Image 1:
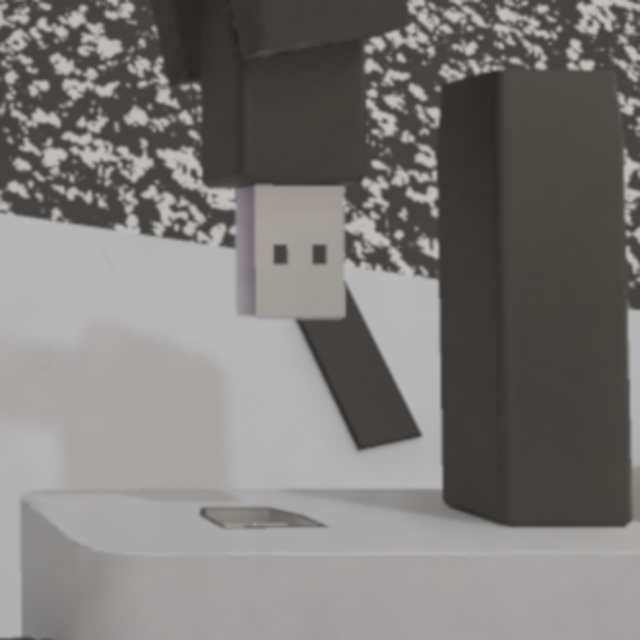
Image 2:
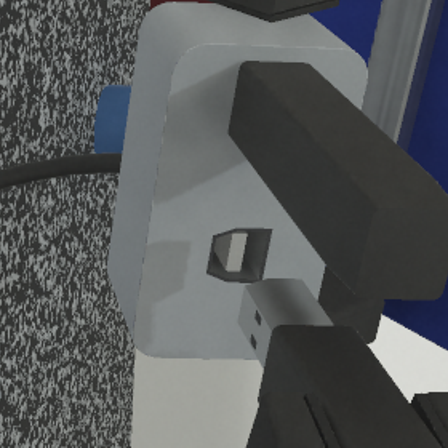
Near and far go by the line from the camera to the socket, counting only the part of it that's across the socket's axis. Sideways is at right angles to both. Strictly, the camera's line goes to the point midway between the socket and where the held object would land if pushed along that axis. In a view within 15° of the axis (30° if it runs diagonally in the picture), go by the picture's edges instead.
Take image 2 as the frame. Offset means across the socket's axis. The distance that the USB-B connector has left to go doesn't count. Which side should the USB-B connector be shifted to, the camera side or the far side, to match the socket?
The far side, 4.8 mm.
